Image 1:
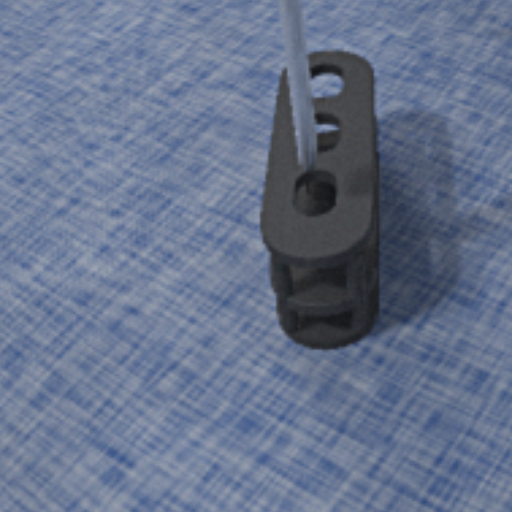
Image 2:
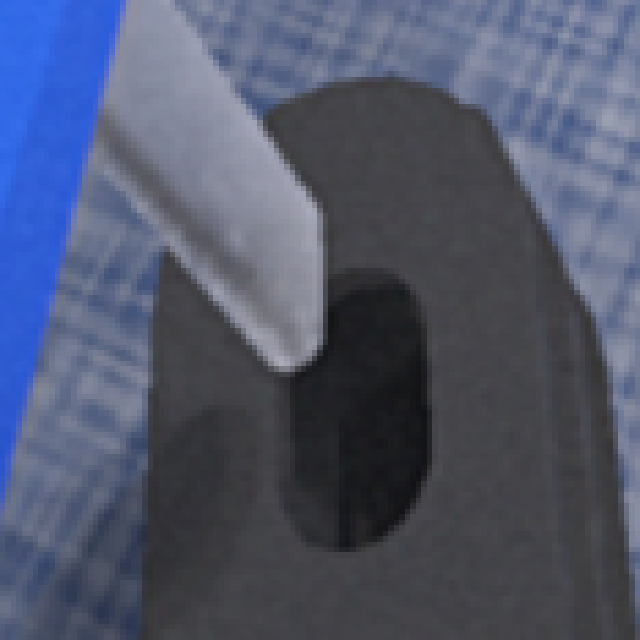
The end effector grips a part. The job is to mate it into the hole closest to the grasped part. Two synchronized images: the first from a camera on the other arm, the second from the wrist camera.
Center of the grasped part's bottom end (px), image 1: (310, 163)
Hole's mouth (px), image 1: (315, 192)
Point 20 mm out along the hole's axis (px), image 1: (308, 136)
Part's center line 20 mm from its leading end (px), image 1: (302, 103)
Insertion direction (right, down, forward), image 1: [0.04, 0.71, 0.70]
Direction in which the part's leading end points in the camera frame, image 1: [0.05, 0.71, 0.70]
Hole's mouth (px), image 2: (352, 403)
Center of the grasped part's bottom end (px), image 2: (305, 299)
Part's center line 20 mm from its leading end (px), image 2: (228, 198)
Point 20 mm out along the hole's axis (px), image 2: (282, 317)
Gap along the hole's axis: 13.5 mm
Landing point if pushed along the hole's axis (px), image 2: (350, 357)
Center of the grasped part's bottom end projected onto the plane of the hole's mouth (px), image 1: (314, 200)
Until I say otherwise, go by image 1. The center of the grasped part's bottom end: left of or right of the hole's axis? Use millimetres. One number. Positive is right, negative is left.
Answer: -0.4
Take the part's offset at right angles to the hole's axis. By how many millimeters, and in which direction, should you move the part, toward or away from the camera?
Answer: 3.2 mm away from the camera
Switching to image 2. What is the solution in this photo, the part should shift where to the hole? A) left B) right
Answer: B
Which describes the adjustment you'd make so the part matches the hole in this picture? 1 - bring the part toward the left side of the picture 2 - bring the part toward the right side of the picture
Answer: 2
